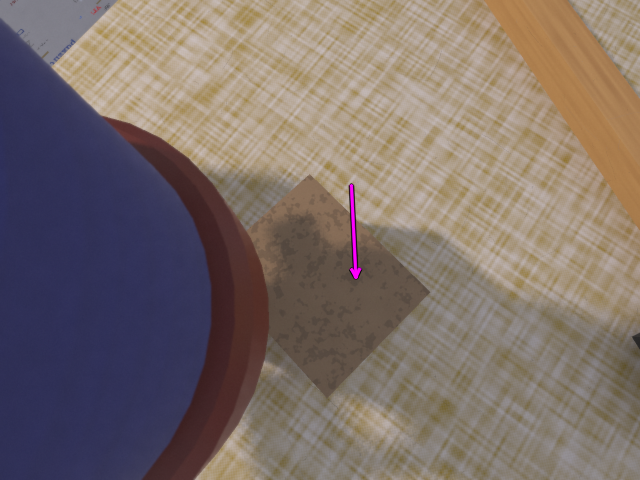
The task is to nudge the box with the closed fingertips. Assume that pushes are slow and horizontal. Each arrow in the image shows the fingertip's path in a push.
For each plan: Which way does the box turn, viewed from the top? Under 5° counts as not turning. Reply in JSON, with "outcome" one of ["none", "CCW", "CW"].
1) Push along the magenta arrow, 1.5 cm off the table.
{"outcome": "CW"}
